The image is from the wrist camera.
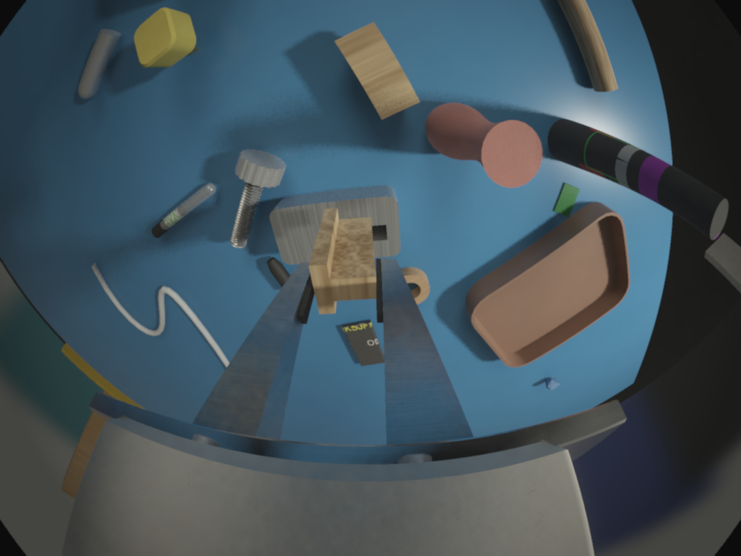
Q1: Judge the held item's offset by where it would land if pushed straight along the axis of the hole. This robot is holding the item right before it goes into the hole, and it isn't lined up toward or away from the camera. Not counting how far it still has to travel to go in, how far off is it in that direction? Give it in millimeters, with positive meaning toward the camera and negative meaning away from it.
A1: +14.0 mm

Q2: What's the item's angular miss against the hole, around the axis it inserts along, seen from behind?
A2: 3 degrees clockwise

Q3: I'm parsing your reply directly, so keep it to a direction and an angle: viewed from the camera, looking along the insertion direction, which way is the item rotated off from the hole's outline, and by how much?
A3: clockwise 3°

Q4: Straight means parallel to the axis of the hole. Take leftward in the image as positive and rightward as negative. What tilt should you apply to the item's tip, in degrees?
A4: -3°

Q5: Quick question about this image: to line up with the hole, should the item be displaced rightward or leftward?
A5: It should be displaced rightward.
